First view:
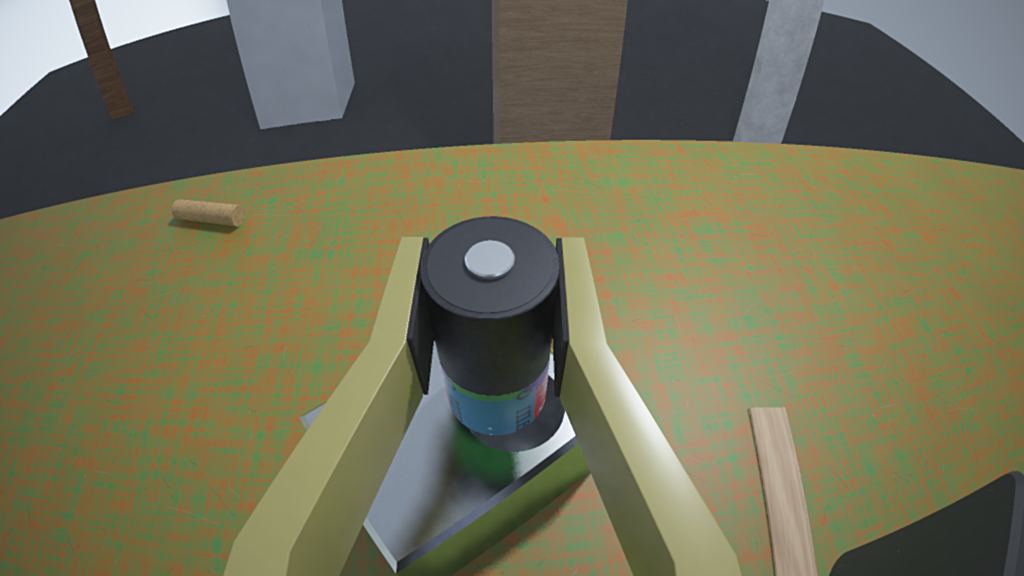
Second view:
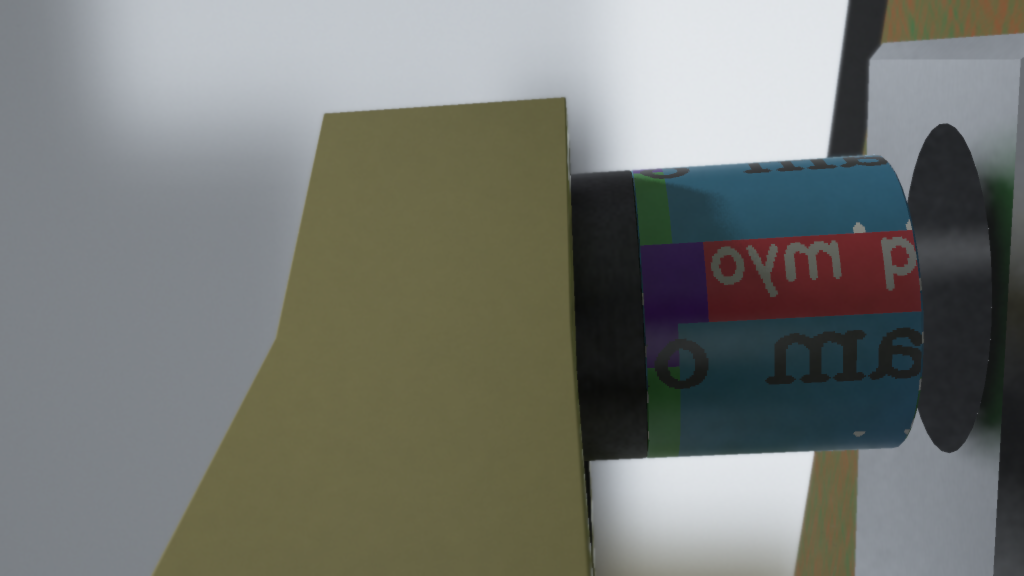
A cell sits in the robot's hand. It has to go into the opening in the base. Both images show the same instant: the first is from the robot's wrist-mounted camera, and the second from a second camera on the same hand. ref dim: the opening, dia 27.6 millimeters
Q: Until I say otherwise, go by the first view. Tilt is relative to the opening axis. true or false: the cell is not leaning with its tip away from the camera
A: false
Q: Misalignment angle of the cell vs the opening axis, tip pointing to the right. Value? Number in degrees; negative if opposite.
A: 0
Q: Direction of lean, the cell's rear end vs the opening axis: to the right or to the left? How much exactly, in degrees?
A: 0°
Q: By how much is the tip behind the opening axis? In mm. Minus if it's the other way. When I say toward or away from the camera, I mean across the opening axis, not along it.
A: +2
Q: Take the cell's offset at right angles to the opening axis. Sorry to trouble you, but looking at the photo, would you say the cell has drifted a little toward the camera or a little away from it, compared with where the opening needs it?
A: away
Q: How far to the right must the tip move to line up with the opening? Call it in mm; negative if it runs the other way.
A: +5
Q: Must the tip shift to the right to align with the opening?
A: Yes
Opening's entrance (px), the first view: (513, 405)
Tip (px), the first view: (496, 390)
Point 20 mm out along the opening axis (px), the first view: (514, 363)
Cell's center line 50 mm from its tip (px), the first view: (489, 261)
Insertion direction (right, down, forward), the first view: [-0.01, 0.68, 0.74]
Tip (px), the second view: (884, 300)
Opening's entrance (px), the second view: (940, 288)
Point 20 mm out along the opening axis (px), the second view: (700, 290)
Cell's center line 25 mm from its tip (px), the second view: (603, 315)
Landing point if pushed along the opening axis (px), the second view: (925, 300)
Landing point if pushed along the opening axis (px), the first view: (496, 397)
